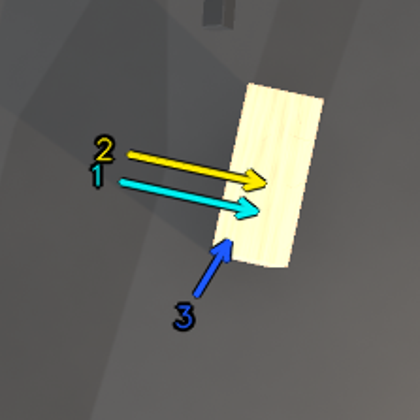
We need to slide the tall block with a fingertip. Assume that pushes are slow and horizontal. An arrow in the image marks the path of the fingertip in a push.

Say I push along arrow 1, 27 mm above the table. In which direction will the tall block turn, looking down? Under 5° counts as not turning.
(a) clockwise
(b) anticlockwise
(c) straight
b
